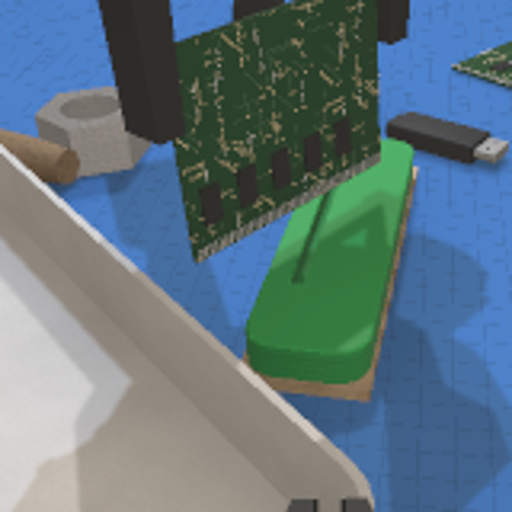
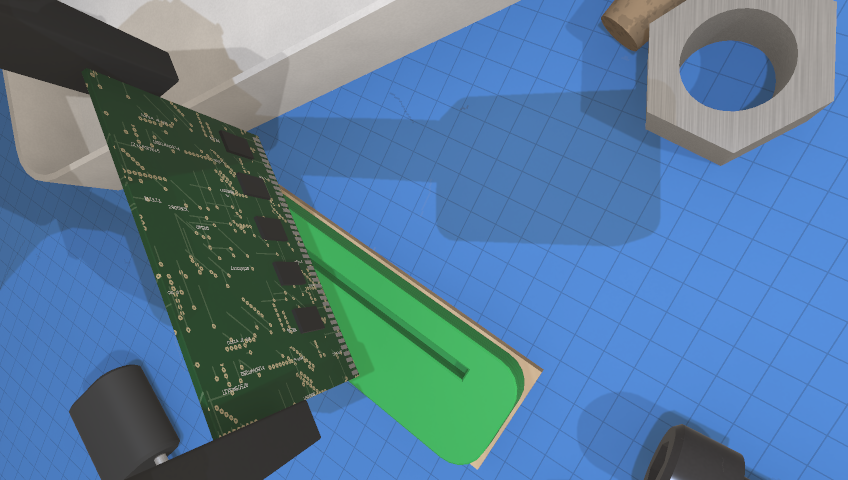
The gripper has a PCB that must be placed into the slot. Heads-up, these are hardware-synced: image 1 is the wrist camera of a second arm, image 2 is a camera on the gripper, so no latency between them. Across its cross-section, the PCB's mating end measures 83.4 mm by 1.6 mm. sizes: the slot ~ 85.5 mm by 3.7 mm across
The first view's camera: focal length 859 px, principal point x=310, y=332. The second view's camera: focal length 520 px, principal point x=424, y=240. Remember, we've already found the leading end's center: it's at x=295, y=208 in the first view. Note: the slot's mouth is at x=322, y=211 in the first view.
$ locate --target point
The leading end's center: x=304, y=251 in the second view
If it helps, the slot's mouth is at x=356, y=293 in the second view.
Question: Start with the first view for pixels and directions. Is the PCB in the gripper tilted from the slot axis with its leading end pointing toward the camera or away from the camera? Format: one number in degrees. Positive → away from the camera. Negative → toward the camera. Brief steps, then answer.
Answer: If it were straight, the PCB would be seen about 61° from end-on
It's seen about 64° from end-on
Its back end leans 64 - 61 = 3° away from the camera, so its leading end points toward the camera
=> -3
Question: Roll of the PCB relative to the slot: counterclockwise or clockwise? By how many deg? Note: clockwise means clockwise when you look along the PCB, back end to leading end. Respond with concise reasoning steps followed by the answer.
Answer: Across its leading end, its midline runs from x=200, y=260 to x=375, y=163
Matched to the slot, that would run from x=265, y=274 to x=319, y=156
So it's rolled about 31° clockwise
=> Clockwise, 31°
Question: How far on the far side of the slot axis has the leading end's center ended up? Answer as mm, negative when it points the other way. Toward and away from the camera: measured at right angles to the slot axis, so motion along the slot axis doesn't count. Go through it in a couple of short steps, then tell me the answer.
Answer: The first view: leading end at x=295, y=208, slot at x=322, y=211
The second view: leading end at x=304, y=251, slot at x=356, y=293
Let g be the gap along the axis, d the offset away from the first view's camera, and s the offset to the right in the first view
s ≈ -8.6 mm
In the first view it looks 1.1 mm out along the axis: 0.87 g + 0.5 d + 0.01 s = 1.1
In the second view it looks 14.0 mm out along the axis: 0.5 g - 0.76 d + 0.43 s = 14.0
Solving: g = 10.7 mm, d = -16.2 mm
=> -16.2
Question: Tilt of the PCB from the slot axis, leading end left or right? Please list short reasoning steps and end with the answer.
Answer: Leading end at x=295, y=208
50 mm back along its center line: x=280, y=46
If it were straight, that would be at x=290, y=49
The difference has a component of 9.7 px left
At about 3.6 px/mm, that's 9.7 / 3.6 = 2.7 mm
Its back end leans asin(2.7 / 50) = 3° that way, so its leading end points right
=> Right
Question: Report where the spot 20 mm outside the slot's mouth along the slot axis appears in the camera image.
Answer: x=321, y=156
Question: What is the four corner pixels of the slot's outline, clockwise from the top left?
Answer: x=338, y=154, x=348, y=154, x=302, y=283, x=290, y=281
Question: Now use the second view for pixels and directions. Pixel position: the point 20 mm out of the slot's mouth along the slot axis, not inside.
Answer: x=321, y=299
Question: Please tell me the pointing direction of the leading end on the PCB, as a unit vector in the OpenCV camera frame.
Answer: [0.31, 0.05, 0.95]
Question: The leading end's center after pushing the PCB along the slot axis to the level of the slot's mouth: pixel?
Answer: x=323, y=251
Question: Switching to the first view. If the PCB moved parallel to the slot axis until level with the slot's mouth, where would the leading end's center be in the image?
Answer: x=296, y=237
